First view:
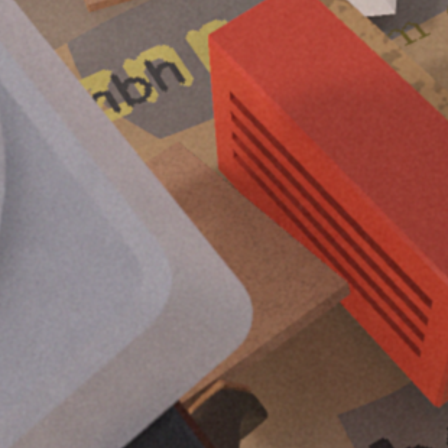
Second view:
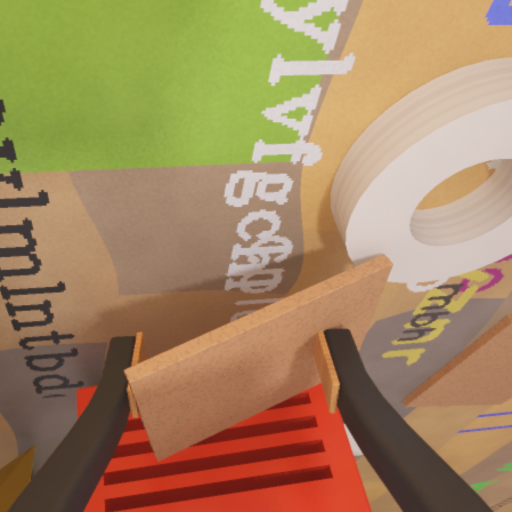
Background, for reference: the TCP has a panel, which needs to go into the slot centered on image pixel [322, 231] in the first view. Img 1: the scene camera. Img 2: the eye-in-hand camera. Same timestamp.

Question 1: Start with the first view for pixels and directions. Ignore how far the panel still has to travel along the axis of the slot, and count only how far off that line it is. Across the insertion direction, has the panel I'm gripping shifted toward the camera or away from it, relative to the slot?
It has shifted away from the camera.

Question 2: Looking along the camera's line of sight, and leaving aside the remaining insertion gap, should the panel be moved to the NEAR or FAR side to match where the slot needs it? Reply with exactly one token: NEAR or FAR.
NEAR

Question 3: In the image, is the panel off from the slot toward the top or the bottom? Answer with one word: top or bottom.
top

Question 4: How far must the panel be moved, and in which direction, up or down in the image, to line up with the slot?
12.1 mm down

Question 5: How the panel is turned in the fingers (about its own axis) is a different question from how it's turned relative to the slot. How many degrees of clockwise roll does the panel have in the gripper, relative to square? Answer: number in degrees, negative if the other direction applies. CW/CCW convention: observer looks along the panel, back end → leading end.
-25

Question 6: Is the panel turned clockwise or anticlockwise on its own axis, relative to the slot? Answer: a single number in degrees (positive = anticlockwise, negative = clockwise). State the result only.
18

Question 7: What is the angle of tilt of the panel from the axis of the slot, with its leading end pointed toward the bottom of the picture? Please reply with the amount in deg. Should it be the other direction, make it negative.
0
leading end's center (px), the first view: (258, 211)
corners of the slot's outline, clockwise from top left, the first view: (231, 130), (425, 335), (423, 343), (232, 139)
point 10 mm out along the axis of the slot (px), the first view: (288, 255)
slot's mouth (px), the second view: (209, 437)
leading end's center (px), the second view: (255, 408)
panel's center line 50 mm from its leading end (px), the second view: (263, 320)
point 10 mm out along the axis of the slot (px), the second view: (208, 425)
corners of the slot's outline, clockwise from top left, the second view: (101, 447), (314, 415), (318, 426), (102, 460)
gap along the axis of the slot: 6.6 mm
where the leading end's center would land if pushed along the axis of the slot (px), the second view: (254, 416)
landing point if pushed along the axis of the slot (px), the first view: (280, 196)

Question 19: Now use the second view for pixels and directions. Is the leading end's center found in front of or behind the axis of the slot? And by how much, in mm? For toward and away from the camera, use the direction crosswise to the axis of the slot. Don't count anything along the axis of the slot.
behind, 7.1 mm

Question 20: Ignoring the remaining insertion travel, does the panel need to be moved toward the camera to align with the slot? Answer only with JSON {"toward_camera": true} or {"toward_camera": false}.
{"toward_camera": true}
